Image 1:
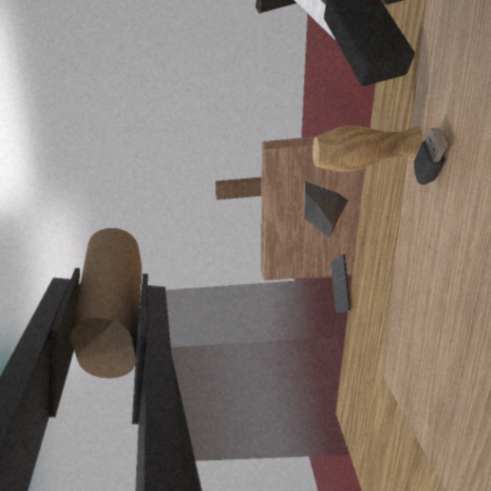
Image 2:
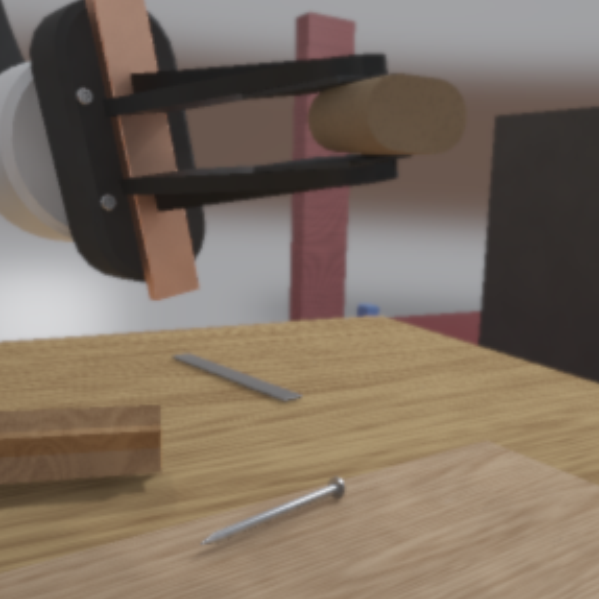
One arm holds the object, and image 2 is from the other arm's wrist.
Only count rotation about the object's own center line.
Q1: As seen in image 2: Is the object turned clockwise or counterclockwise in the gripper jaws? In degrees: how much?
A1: 11° clockwise

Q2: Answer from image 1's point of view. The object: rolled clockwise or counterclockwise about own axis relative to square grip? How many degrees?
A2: 11° counterclockwise

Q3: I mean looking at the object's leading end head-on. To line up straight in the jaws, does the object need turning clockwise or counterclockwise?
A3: counterclockwise

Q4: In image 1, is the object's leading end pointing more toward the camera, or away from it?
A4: away

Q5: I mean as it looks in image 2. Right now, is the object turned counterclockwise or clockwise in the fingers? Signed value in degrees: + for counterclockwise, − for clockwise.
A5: -11
